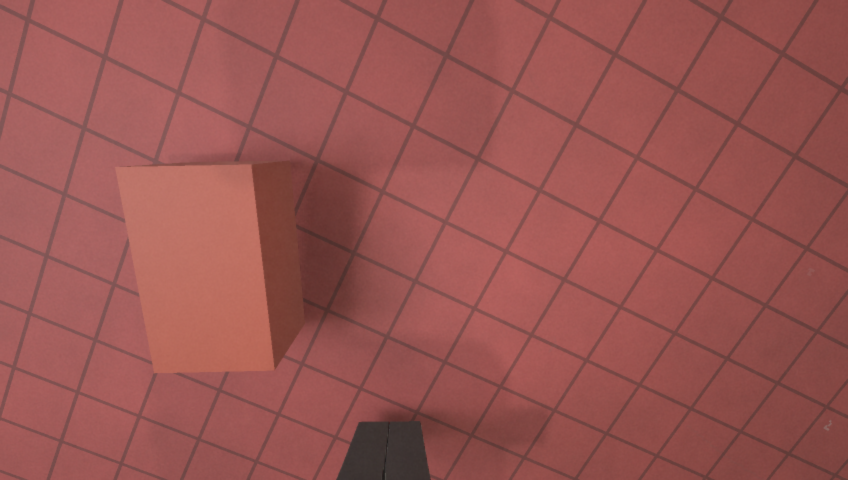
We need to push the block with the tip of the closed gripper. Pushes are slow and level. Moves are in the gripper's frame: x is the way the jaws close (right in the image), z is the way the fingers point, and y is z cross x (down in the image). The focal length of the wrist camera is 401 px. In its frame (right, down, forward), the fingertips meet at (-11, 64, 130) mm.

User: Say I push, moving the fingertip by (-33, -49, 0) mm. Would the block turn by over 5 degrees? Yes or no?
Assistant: No
